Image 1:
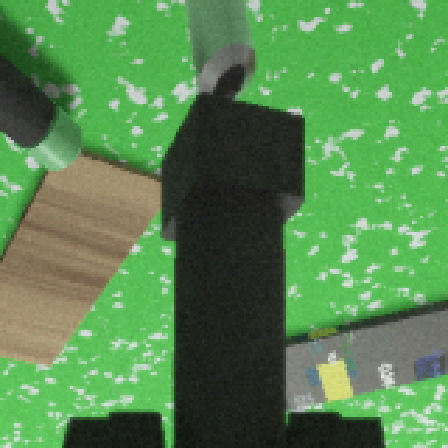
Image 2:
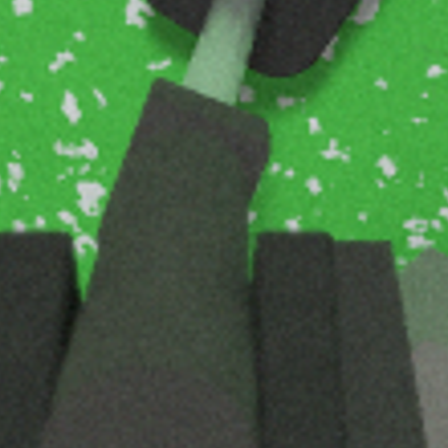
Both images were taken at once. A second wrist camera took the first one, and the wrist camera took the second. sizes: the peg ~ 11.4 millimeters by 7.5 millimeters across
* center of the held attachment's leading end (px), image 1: (230, 139)
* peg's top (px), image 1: (228, 86)
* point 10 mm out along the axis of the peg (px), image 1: (237, 140)
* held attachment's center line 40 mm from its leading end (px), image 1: (228, 422)
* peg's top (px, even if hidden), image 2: (190, 146)
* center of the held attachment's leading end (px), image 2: (185, 169)
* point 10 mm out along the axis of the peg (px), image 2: (176, 186)
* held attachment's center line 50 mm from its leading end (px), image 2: (166, 320)
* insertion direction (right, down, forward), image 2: [0.14, -0.63, 0.76]
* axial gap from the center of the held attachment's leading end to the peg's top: 8.3 mm
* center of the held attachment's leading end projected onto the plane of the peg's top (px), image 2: (196, 136)
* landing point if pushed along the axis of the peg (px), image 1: (223, 95)
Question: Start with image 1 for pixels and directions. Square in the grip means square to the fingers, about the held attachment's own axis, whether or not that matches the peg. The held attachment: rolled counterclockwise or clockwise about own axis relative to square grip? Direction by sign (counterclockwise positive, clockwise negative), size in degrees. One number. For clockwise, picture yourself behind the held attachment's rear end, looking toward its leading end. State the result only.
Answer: -22.0
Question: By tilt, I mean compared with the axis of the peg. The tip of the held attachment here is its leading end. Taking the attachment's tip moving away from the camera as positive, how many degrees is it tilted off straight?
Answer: -14.4°
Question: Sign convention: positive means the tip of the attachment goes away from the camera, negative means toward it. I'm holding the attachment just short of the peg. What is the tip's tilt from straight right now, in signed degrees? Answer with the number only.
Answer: -14.4
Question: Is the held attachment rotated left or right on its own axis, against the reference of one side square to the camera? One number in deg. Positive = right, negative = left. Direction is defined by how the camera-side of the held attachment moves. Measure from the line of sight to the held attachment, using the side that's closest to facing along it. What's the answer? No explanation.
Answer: 19.2
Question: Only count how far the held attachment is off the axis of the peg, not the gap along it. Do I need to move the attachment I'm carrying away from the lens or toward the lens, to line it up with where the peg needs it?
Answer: I need to move it toward the lens.
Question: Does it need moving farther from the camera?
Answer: No.
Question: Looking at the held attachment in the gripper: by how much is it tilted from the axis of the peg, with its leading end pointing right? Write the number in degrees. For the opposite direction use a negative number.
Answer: 9.1
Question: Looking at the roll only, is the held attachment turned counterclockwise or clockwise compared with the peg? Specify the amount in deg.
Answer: counterclockwise, 9.5°
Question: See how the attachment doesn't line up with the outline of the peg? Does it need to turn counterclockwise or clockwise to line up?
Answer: clockwise
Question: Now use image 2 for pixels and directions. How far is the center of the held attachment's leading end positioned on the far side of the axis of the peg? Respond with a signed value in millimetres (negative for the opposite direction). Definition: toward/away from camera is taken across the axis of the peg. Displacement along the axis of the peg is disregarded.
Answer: -1.6
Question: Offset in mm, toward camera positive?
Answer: 1.6 mm
